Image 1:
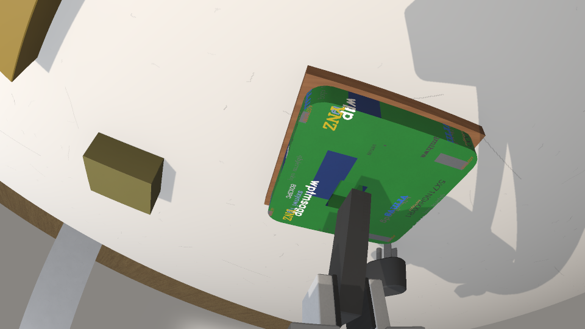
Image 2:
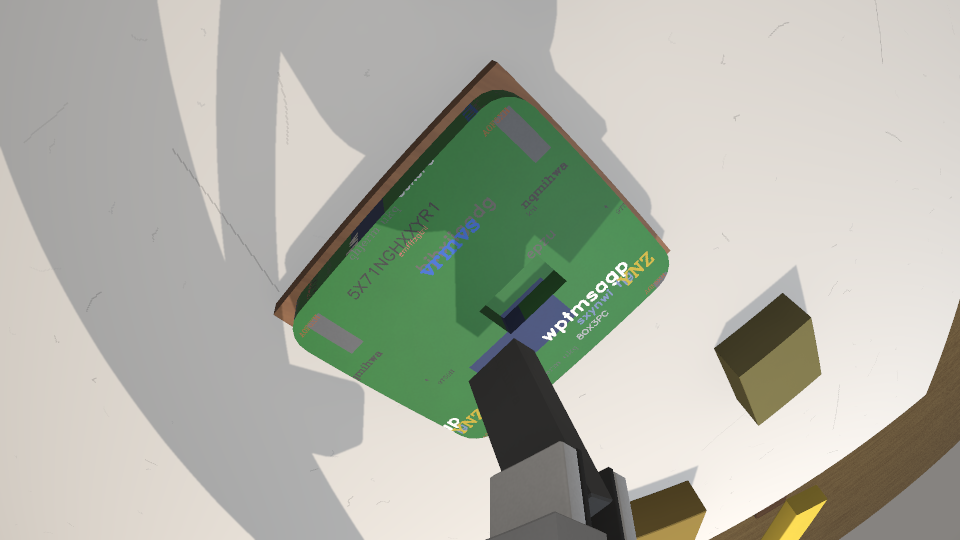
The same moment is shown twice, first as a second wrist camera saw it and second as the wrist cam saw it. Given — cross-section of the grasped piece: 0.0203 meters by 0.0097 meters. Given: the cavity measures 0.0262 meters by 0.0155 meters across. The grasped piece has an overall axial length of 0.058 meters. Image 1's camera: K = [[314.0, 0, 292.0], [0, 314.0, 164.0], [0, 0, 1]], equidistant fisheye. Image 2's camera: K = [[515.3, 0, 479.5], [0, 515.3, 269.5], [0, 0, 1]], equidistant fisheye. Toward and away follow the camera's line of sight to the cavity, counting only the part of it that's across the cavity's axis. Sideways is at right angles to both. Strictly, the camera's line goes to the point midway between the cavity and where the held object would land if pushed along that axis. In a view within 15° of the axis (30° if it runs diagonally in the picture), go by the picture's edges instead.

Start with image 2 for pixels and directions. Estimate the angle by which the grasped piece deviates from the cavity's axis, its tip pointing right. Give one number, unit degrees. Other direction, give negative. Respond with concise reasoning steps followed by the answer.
Tip at (500, 364)
30 mm back along its center line: (532, 436)
If it were straight, that would be at (528, 434)
The difference has a component of 2.8 px right
At about 3.71 px/mm, that's 2.8 / 3.71 = 0.8 mm
Its rear end leans asin(0.8 / 30) = 2° that way, so its tip points left
Answer: -2
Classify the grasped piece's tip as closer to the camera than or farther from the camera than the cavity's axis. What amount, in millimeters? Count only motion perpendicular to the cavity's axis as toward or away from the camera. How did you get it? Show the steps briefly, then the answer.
Image 2: tip at (500, 364), cavity at (523, 296)
Image 1: tip at (353, 201), cavity at (345, 196)
Let g be the gap along the axis, d the offset away from image 2's camera, and s the offset to the right in image 2
s ≈ -15.6 mm
In image 2 it looks 15.5 mm out along the axis: 0.59 g + 0.8 d + 0.06 s = 15.5
In image 1 it looks 2.3 mm out along the axis: 0.81 g - 0.4 d + 0.42 s = 2.3
Solving: g = 15.4 mm, d = 9.2 mm
Answer: farther, 9.2 mm
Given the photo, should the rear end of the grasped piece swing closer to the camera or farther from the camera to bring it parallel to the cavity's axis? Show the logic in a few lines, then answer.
Tip at (500, 364)
30 mm back along its center line: (532, 436)
If it were straight, that would be at (528, 434)
The difference has a component of 4.4 px farther from the camera
At about 2.31 px/mm, that's 4.4 / 2.31 = 1.9 mm
Its rear end leans asin(1.9 / 30) = 4° that way, so its tip points closer to the camera
Answer: closer
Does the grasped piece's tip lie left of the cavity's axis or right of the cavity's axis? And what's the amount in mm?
left, 15.6 mm
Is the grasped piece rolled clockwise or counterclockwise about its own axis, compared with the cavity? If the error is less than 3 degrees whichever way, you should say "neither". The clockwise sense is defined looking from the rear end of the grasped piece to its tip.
neither
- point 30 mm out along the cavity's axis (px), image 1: (343, 244)
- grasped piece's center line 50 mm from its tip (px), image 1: (342, 300)
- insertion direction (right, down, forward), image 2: [-0.21, -0.48, 0.85]
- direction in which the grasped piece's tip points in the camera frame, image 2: [-0.26, -0.52, 0.82]
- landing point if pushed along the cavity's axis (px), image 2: (489, 336)
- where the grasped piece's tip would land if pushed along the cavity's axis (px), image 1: (354, 177)
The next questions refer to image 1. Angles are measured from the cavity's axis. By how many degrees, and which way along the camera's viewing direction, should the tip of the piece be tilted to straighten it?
2° toward the camera
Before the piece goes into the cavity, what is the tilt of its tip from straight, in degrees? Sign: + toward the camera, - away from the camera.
-2°
